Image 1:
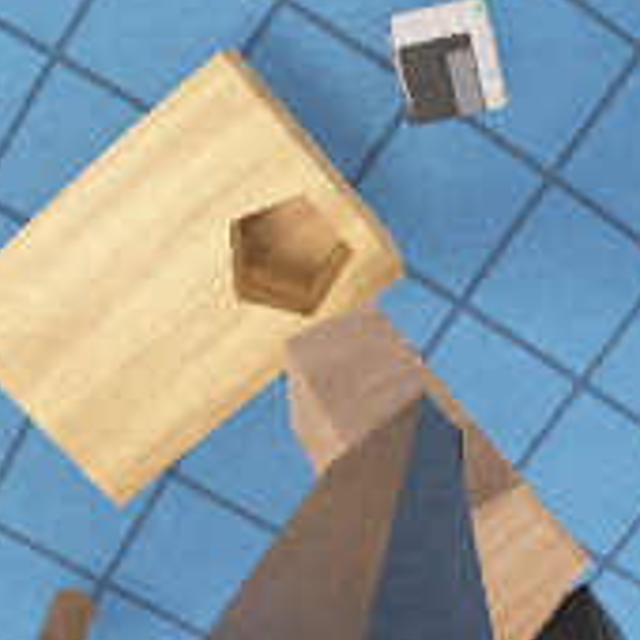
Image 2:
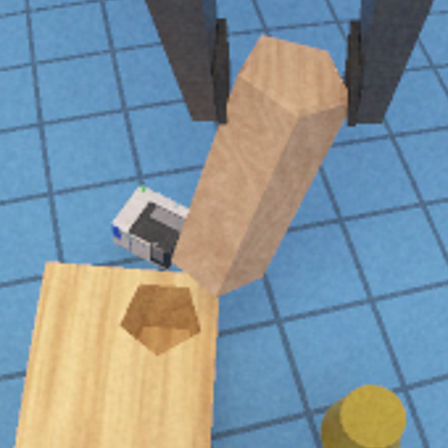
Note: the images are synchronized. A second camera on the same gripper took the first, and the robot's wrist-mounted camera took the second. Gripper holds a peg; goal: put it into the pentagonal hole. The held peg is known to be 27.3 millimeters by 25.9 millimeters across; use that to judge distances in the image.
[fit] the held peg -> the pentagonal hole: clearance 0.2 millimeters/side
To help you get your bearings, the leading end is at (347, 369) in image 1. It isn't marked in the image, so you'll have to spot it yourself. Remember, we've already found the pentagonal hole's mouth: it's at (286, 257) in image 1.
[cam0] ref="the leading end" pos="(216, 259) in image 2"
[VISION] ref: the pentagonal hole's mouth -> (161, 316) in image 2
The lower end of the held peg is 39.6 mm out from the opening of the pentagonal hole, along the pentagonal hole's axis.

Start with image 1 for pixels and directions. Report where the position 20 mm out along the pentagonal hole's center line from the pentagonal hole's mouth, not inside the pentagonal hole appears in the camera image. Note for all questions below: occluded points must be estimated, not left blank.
(285, 279)

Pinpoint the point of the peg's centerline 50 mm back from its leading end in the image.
(434, 499)

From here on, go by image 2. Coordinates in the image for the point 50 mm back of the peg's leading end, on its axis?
(266, 142)

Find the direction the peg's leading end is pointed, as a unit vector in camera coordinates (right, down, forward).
[-0.32, 0.59, 0.74]

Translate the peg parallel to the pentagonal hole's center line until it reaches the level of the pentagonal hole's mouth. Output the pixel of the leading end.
(211, 317)

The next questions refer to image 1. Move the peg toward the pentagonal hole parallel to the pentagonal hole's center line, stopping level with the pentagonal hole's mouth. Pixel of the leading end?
(341, 312)

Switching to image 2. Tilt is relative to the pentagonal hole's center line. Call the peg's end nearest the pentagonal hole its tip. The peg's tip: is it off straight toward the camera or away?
Toward, by 6°.

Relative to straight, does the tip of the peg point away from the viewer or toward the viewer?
toward

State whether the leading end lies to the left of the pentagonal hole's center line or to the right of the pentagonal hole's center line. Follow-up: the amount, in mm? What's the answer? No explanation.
Right, 17.1 mm

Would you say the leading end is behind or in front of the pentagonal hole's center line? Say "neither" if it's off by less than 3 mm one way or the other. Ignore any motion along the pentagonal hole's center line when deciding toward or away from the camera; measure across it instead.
neither

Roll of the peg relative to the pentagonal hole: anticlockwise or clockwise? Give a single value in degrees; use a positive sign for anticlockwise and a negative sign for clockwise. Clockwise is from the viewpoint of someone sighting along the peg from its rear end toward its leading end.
1

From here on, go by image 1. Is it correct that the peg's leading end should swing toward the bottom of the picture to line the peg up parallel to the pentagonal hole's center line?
Yes
